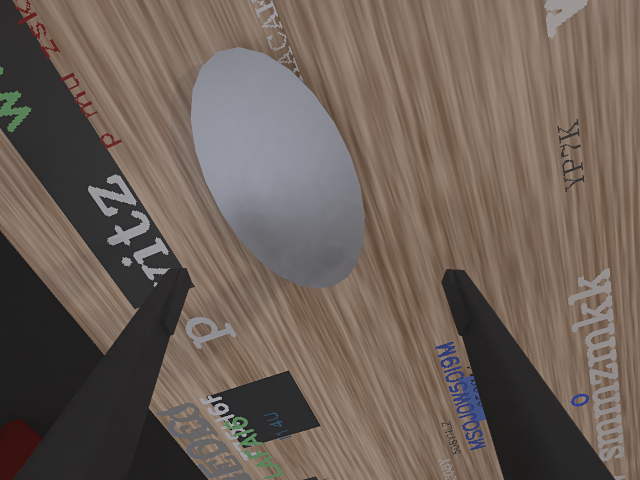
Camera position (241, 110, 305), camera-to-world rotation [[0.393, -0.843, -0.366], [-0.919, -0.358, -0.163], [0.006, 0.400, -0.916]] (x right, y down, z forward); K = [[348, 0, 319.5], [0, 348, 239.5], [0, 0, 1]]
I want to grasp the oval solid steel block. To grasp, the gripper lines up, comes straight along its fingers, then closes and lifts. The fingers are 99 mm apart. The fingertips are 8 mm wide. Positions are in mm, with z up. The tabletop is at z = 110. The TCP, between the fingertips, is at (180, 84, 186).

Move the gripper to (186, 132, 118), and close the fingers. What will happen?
A finger hits the oval solid steel block on the way in.

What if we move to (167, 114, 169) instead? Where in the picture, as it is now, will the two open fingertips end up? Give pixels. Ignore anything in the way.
(126, 256) and (355, 257)

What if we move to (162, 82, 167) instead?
(198, 288) and (414, 288)

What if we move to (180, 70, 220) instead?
(197, 343) and (518, 344)

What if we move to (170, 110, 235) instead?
(17, 364) and (399, 364)

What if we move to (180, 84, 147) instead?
(216, 235) and (417, 236)

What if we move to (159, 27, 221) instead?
(302, 429) and (587, 429)

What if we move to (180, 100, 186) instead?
(149, 260) and (408, 261)
